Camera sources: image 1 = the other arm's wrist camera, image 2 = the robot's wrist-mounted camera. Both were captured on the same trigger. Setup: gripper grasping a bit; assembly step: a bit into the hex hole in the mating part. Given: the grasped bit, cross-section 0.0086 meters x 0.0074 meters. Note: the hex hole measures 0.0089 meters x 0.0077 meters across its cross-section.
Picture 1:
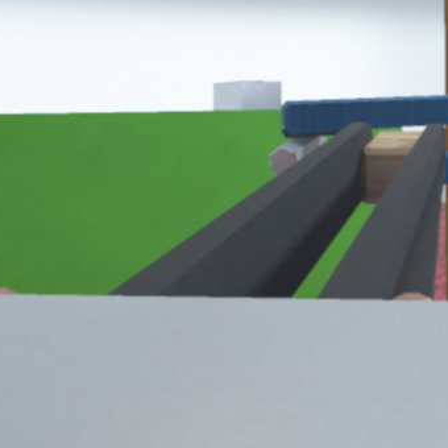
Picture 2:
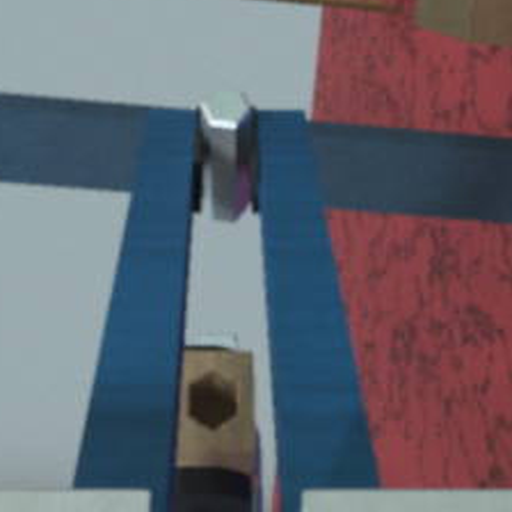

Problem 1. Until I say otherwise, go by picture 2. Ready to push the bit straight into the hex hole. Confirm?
No. Turn the bit 21° clockwise, as seen from its rear end. Move the bit 3.9 mm left and 33.6 mm to the near side. Then push it straight in.
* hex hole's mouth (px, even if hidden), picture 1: [406, 155]
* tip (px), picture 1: [282, 161]
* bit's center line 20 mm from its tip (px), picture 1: [304, 147]
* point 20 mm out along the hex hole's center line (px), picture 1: [415, 141]
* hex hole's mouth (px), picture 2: [213, 398]
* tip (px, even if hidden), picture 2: [226, 205]
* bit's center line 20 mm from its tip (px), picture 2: [226, 145]
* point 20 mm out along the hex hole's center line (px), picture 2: [209, 349]
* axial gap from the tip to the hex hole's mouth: 0.6 mm
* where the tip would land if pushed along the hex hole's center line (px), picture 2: [226, 206]
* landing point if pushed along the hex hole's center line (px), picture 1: [282, 161]
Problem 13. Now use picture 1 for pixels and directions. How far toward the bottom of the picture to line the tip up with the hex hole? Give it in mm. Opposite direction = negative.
-1.8
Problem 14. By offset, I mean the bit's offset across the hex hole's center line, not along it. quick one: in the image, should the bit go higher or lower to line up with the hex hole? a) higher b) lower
a
